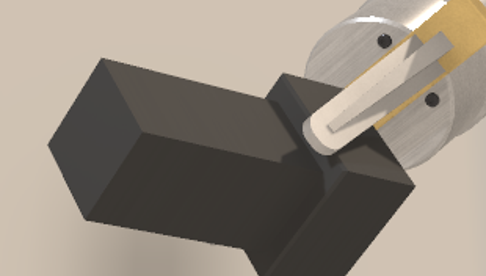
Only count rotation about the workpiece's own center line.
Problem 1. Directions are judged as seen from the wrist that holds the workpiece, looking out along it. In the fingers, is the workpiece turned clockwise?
yes

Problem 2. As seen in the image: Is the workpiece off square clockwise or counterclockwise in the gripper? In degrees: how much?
counterclockwise, 17 degrees
